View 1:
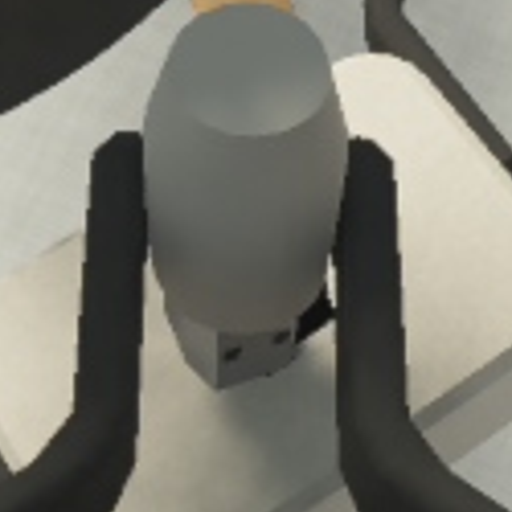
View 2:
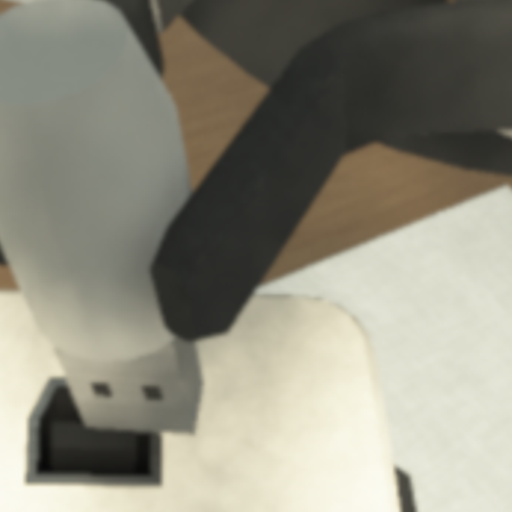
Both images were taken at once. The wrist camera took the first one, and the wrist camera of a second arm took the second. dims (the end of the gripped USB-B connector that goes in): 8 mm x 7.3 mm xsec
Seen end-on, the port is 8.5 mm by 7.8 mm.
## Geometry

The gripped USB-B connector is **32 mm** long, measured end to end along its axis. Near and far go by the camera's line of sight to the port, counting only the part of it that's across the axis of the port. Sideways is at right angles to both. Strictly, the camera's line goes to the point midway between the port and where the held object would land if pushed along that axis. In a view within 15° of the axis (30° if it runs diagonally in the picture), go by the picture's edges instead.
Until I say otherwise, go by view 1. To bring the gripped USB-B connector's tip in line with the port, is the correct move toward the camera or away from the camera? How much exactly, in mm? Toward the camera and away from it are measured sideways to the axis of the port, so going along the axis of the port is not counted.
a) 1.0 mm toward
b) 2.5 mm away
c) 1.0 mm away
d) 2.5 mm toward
b
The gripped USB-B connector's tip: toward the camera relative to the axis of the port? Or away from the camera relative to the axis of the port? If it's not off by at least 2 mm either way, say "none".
Toward
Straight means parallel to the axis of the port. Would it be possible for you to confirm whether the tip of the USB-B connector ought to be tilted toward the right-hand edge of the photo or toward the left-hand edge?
It ought to be tilted toward the right-hand edge.
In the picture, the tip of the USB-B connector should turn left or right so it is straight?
right
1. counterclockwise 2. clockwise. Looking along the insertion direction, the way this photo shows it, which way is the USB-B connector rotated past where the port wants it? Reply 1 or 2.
2
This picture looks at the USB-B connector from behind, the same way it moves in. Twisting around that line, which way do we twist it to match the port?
Counterclockwise.
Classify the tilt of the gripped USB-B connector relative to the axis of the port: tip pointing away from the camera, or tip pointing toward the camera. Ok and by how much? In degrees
Toward, 2.6 degrees
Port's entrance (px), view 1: (272, 301)
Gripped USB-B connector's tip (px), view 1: (234, 336)
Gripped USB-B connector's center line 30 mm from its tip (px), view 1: (248, 89)
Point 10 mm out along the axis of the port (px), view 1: (253, 250)
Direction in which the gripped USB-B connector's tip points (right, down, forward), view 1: [-0.04, 0.57, 0.82]
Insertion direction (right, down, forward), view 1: [0.14, 0.46, 0.88]
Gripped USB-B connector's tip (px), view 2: (149, 389)
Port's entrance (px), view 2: (94, 430)
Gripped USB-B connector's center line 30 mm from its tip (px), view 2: (53, 76)
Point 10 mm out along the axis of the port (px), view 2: (95, 355)
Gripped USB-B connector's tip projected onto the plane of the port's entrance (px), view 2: (146, 410)
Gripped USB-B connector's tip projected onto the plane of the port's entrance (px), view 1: (240, 349)
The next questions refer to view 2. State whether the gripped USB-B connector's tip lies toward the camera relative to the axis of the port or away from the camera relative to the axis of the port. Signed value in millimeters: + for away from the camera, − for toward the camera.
+2.0
